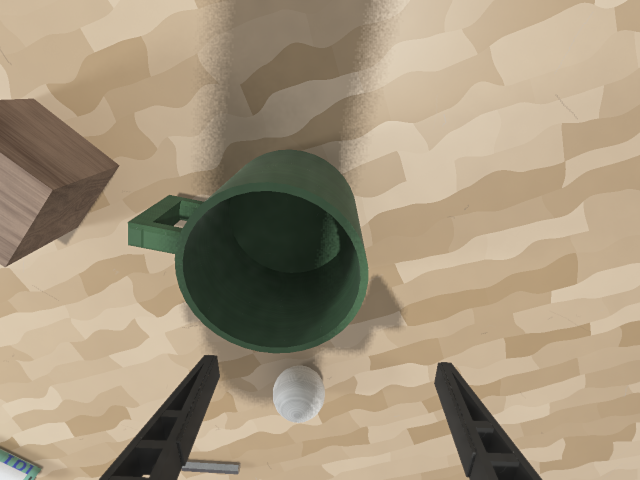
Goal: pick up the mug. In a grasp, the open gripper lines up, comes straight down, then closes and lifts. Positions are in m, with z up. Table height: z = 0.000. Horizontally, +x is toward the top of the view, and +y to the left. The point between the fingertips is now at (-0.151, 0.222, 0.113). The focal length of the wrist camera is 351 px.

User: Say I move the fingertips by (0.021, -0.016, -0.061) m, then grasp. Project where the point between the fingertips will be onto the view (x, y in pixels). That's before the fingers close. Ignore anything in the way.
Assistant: (359, 248)

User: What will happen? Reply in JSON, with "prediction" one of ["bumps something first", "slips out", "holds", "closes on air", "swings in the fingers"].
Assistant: {"prediction": "holds"}

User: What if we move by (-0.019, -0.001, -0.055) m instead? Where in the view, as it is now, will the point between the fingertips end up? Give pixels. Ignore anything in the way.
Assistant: (328, 321)

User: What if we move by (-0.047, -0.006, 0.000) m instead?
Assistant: (339, 454)

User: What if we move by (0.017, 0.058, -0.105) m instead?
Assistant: (236, 222)

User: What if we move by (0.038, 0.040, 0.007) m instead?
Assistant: (200, 289)
